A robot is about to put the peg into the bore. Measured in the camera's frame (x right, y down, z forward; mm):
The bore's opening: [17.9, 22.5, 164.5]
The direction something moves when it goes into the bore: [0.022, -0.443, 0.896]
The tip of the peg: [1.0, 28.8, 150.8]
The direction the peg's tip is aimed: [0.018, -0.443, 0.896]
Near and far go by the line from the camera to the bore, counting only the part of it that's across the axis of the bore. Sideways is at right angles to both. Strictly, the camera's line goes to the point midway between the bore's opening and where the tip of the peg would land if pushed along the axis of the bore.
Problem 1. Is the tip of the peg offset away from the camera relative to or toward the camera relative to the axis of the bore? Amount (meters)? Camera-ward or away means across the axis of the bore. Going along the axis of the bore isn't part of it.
toward, 0.002 m
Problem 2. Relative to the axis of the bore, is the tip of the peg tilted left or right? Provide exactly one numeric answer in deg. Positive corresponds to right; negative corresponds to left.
0
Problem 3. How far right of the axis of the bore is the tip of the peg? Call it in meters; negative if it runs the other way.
-0.016
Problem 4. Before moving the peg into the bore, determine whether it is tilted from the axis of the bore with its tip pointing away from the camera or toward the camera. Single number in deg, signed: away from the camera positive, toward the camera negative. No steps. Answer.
0
